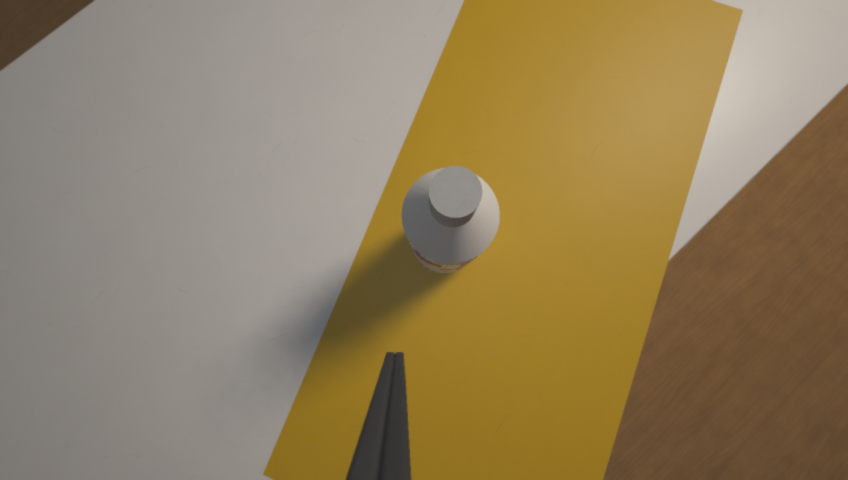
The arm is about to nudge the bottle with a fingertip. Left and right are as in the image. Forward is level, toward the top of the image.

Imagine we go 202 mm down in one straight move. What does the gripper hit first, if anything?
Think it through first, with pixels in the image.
Path of the gripper's tip: [396, 368] to [420, 319]
Height above the table: 243 mm to 41 mm
Nothing is in the way.
Answer: Nothing
